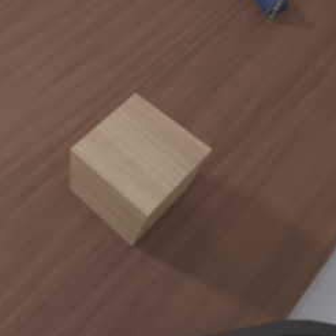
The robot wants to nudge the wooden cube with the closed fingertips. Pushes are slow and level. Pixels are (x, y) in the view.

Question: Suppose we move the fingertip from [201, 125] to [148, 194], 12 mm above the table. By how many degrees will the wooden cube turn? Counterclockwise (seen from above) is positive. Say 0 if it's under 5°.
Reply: -27
